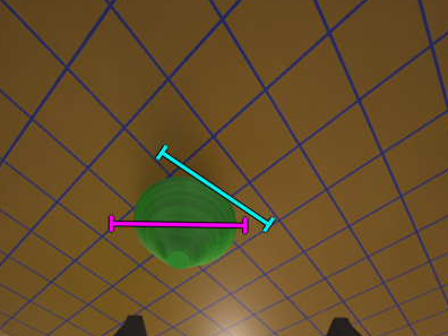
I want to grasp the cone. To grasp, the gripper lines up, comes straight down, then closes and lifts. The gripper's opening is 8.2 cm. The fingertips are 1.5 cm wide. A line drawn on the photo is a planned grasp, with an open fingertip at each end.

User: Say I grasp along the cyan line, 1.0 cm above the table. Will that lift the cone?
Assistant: No.
